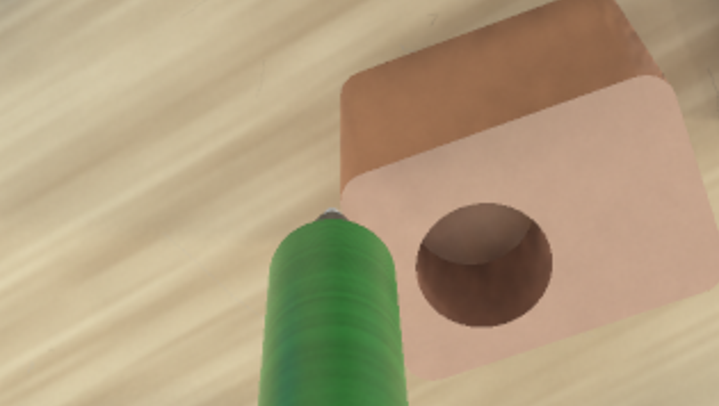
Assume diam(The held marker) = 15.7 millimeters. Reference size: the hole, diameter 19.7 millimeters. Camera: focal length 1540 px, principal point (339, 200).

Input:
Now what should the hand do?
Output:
Shift the held marker 20.3 mm to the right and 14.0 mm further from the camera. Then slide it straight in.
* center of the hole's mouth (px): (484, 266)
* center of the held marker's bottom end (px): (332, 212)
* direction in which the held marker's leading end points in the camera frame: [-0.01, -0.38, 0.93]
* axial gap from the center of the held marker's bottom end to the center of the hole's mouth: 7.9 mm
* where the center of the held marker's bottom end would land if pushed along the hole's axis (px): (332, 191)
